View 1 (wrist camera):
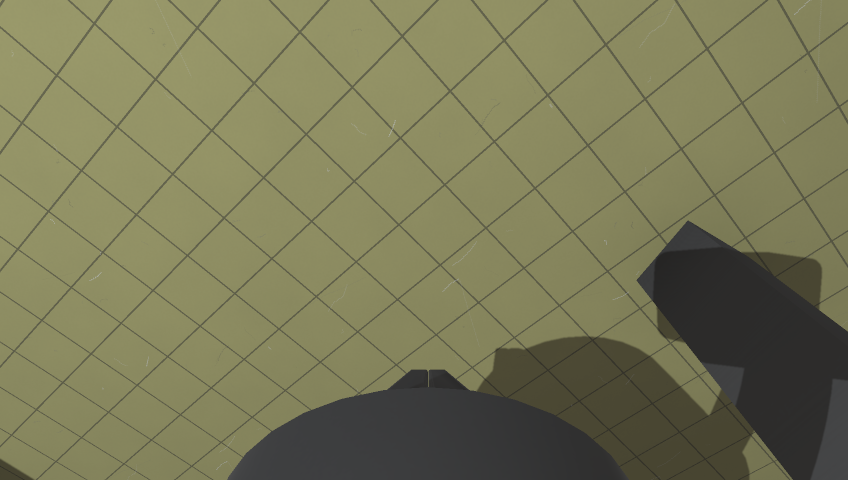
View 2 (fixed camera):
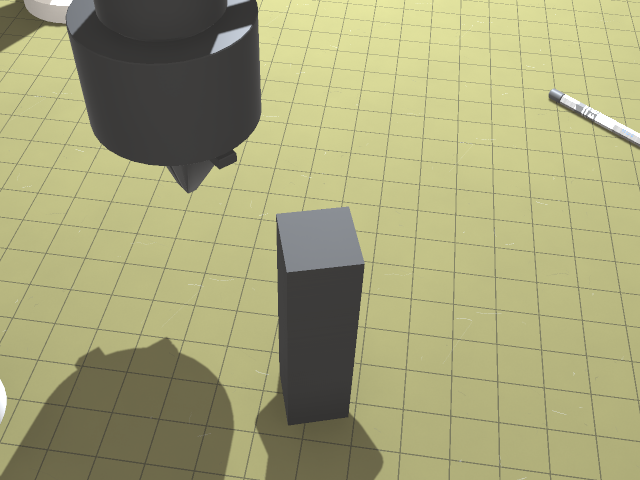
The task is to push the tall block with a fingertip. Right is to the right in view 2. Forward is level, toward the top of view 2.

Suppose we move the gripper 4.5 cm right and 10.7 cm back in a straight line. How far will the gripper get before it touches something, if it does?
About 5.2 cm
